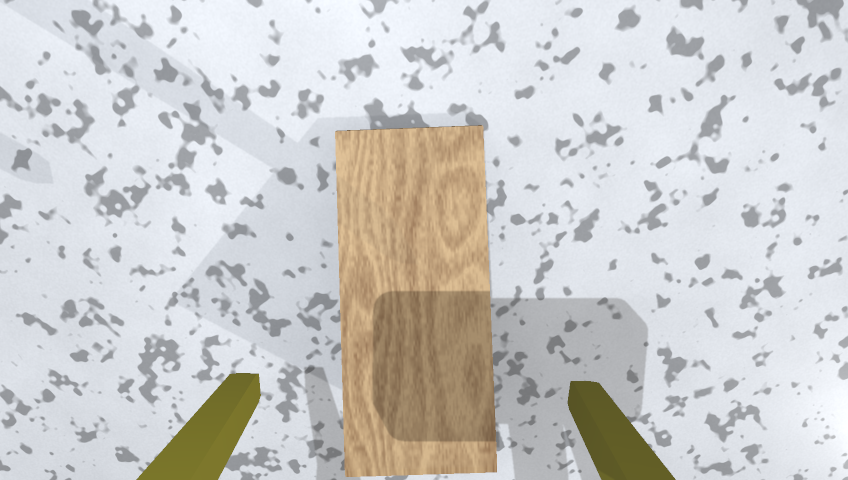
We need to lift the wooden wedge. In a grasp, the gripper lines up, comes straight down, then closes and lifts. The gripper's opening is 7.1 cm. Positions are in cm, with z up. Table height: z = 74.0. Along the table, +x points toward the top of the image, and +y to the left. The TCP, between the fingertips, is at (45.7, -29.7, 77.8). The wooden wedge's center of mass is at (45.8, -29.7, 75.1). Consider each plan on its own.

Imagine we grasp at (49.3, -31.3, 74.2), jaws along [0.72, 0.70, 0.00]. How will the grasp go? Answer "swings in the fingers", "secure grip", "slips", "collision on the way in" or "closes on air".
slips

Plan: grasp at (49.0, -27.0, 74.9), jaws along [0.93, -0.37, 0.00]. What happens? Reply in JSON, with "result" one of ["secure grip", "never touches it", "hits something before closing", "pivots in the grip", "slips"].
{"result": "never touches it"}

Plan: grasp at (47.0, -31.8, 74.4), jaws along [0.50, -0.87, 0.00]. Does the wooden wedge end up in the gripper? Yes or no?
No

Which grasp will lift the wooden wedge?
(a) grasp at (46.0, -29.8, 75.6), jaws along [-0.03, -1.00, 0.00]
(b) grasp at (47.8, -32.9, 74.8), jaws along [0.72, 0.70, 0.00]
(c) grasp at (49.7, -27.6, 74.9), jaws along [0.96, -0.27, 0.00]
(a)

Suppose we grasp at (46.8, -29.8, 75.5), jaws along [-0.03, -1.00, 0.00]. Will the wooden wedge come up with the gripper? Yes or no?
Yes

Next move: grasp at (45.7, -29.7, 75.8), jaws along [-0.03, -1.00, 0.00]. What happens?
It's held firmly, and lifts cleanly.

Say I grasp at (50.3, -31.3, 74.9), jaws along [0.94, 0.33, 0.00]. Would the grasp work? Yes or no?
No

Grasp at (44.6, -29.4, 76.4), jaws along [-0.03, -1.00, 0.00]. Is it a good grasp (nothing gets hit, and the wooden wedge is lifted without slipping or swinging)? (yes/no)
yes
